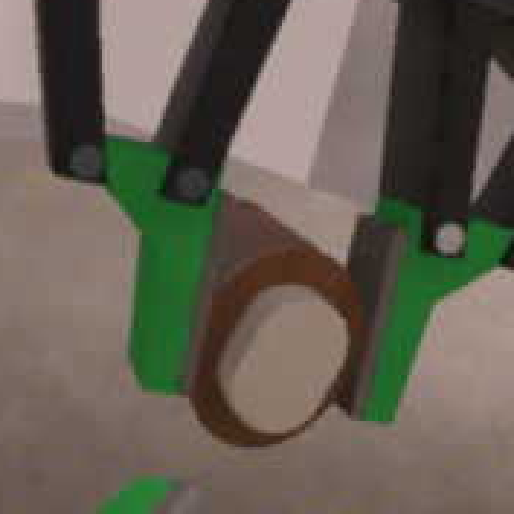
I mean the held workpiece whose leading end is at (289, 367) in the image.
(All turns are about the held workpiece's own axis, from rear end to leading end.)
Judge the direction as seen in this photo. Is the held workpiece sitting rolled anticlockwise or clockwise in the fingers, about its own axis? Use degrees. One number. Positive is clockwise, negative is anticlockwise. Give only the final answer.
17.2
